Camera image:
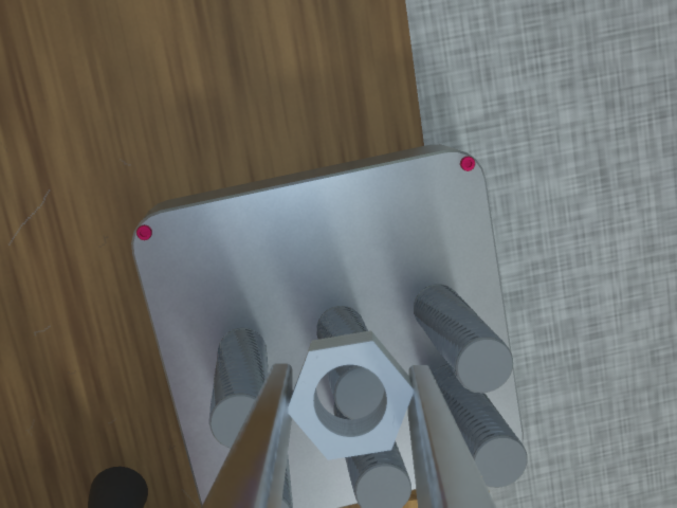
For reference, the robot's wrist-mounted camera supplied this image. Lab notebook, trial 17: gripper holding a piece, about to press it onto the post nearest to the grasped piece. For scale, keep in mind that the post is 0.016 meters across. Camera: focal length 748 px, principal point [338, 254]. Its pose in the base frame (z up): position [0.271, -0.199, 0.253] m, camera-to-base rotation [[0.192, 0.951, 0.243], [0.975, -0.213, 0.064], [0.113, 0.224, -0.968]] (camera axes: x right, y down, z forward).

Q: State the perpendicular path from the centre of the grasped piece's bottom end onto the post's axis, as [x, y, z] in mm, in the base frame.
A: [5.7, 3.3, 0.0]

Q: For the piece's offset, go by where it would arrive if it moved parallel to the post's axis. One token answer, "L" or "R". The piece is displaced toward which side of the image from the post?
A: L

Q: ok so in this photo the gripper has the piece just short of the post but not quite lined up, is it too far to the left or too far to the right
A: too far to the left

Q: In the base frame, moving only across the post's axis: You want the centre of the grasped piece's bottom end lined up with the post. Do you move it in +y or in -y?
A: +y

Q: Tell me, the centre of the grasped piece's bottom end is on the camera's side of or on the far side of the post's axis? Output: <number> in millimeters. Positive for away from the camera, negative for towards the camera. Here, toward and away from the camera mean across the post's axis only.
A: -6.1

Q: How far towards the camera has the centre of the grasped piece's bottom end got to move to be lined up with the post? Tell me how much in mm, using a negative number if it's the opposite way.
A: -6.1

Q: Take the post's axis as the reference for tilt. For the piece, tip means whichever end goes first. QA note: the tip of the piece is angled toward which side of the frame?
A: Right

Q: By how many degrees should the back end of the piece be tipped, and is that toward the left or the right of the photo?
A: 4°, toward the right.

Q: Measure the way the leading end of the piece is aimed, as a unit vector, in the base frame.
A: [0.17, 0.10, -0.98]

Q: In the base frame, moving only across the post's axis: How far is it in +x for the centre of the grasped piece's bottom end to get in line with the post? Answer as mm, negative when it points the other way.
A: +5.7

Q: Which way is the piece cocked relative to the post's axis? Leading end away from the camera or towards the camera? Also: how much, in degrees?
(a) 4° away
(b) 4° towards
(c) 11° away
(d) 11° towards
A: c

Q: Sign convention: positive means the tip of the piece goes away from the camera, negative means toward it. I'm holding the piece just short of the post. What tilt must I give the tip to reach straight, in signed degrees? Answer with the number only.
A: -11
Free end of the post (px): [364, 394]
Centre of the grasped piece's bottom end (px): [350, 386]
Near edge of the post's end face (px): [355, 369]
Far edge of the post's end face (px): [372, 418]
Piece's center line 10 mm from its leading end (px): [350, 396]
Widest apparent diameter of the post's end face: 56 px
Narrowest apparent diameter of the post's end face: 52 px
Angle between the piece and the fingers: 17°
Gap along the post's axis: 6.1 mm
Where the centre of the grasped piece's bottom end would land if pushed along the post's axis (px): [347, 376]
